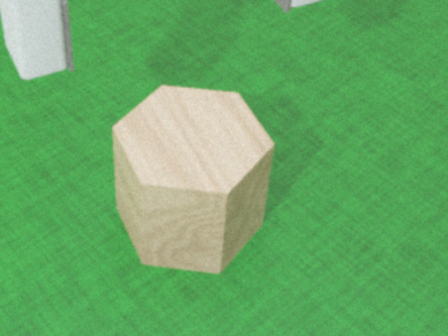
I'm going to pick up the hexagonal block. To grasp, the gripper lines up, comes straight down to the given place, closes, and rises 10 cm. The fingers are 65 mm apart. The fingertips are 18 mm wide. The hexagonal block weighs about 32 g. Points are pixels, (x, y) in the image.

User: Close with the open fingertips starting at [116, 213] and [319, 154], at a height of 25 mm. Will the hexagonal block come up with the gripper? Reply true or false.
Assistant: true
